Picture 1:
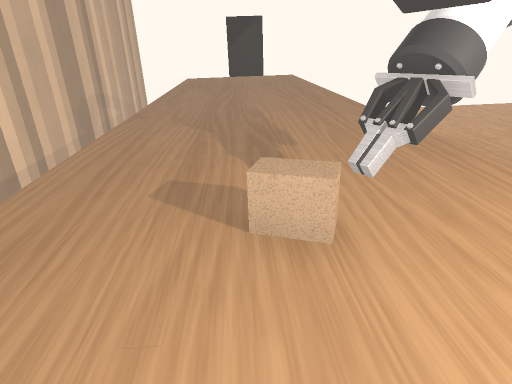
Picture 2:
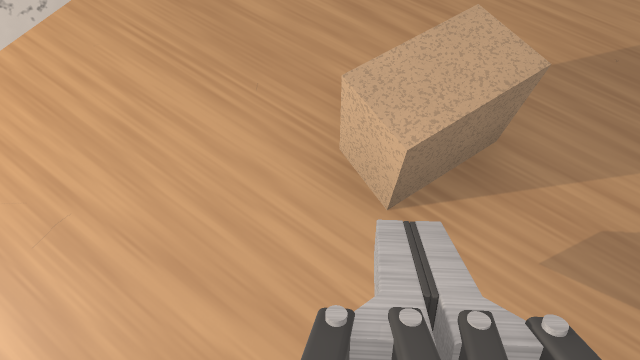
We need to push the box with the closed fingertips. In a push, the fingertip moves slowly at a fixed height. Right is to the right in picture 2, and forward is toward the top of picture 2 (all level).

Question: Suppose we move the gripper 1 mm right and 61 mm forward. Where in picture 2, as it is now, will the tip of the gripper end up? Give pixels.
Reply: (392, 88)

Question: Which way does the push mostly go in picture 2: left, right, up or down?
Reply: up

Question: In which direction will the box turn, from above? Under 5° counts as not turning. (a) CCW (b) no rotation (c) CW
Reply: c
